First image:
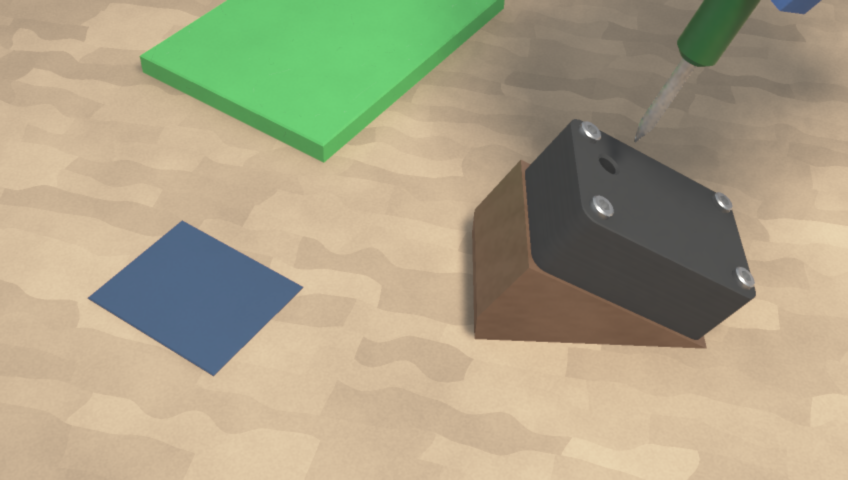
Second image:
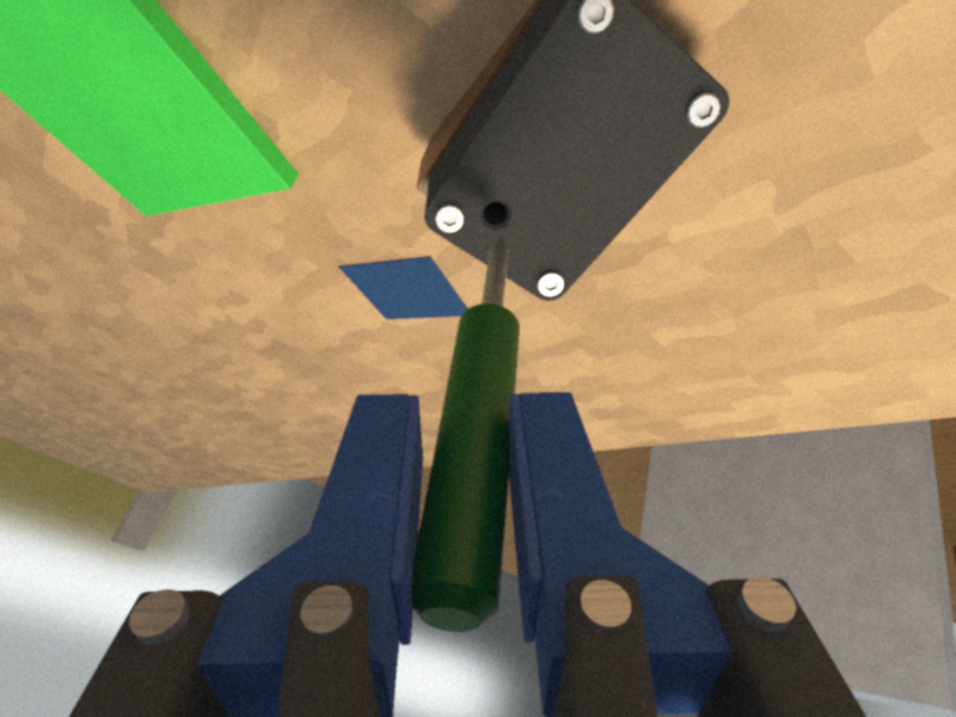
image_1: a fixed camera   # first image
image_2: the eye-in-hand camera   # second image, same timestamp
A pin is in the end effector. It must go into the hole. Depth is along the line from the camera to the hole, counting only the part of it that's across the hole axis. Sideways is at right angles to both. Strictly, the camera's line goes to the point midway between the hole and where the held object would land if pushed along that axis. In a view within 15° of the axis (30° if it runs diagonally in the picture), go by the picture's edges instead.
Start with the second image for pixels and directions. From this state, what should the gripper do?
Swing the pin's back end 8.4 deg right and 7.1 deg towards the camera, pivoting on its tip. Then push it straight in.

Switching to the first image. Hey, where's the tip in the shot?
(635, 141)

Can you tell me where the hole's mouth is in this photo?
(609, 164)

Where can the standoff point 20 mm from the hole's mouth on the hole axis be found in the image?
(658, 115)

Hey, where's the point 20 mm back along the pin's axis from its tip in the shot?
(674, 83)

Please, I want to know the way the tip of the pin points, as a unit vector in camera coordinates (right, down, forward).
[-0.36, 0.66, 0.66]

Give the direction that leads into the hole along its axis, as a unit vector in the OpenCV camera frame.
[-0.53, 0.59, 0.62]

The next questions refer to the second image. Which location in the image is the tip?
(501, 234)

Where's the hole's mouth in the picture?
(495, 214)

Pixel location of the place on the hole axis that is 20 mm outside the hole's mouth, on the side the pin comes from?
(500, 254)

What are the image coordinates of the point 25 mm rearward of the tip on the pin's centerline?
(491, 309)

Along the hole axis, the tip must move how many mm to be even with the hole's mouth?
10 mm

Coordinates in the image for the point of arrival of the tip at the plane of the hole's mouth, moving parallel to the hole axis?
(498, 215)

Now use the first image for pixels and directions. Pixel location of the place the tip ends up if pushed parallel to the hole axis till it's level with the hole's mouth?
(609, 166)

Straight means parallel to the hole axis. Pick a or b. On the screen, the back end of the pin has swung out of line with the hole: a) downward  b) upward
b

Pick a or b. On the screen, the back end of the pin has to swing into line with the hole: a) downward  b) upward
a
